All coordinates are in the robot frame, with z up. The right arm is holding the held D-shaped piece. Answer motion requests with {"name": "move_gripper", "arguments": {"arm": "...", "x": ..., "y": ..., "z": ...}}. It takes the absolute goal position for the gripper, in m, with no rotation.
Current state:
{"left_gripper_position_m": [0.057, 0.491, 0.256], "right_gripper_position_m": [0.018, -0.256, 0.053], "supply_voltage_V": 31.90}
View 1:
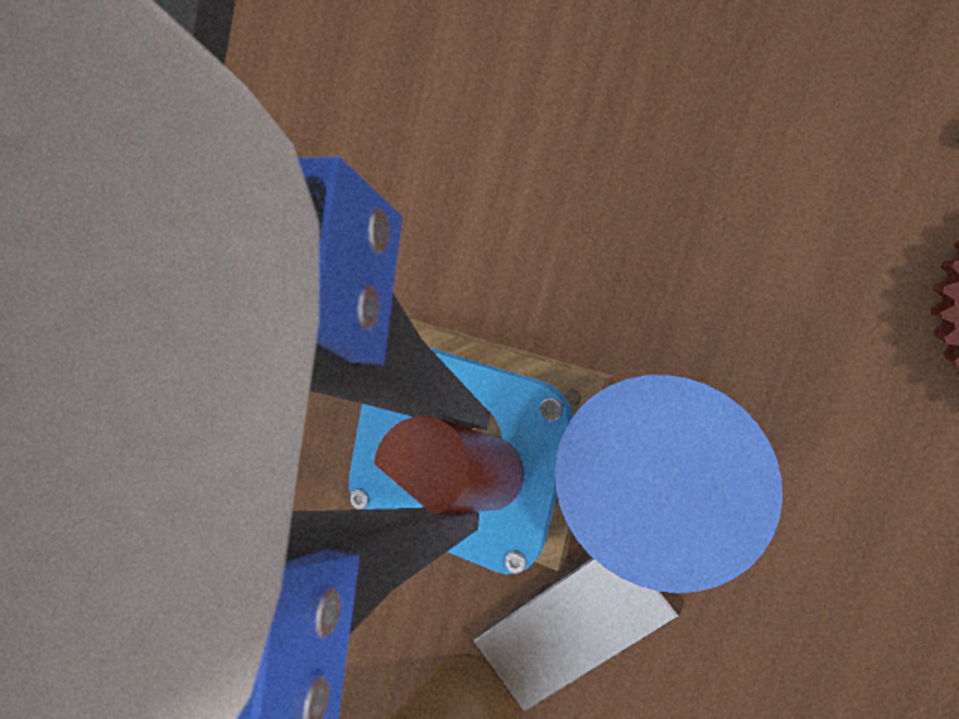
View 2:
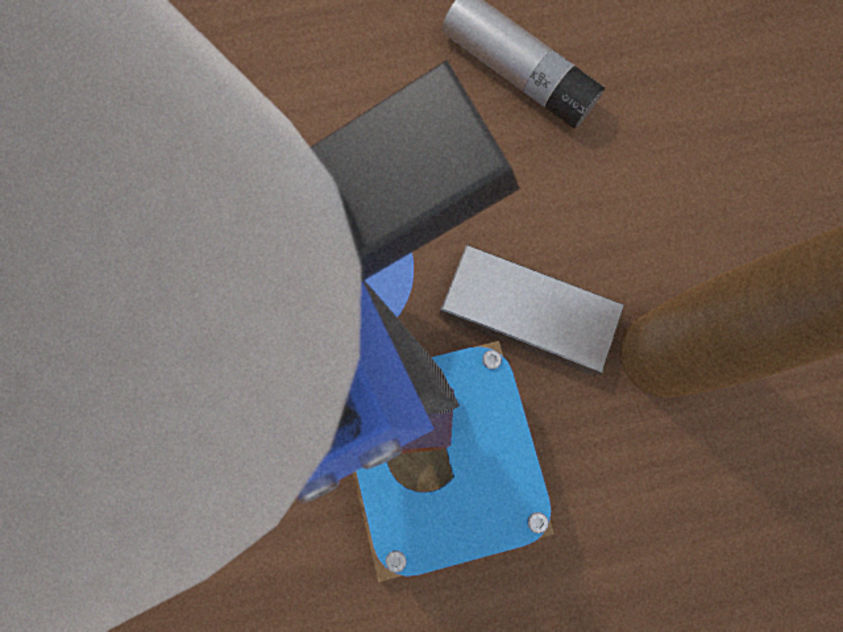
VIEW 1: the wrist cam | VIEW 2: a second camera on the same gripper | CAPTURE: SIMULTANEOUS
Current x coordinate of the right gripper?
0.018
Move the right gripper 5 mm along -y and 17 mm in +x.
{"name": "move_gripper", "arguments": {"arm": "right", "x": 0.035, "y": -0.261, "z": 0.053}}
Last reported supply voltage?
31.90 V
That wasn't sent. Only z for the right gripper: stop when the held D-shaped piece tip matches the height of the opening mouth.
{"name": "move_gripper", "arguments": {"arm": "right", "x": 0.018, "y": -0.256, "z": 0.050}}
